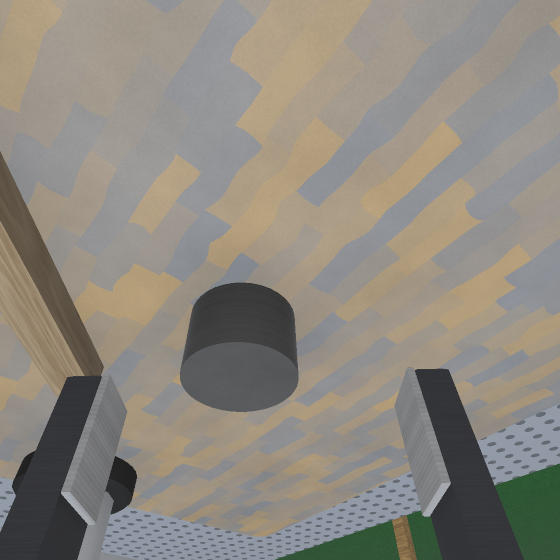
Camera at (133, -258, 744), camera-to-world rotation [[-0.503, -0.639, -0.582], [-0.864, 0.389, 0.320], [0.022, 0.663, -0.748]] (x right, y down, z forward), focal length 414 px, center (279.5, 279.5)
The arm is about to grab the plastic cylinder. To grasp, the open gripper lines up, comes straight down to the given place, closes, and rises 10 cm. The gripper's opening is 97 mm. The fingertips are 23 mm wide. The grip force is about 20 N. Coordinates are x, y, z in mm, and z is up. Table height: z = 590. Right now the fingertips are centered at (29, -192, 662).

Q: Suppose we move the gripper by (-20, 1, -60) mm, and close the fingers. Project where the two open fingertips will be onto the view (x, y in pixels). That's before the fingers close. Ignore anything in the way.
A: (182, 305) and (383, 302)

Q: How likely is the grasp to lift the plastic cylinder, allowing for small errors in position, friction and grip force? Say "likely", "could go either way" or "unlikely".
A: unlikely

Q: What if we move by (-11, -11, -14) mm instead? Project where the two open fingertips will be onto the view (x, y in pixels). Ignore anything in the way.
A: (171, 366) and (427, 361)

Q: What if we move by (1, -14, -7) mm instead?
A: (151, 360) and (431, 355)
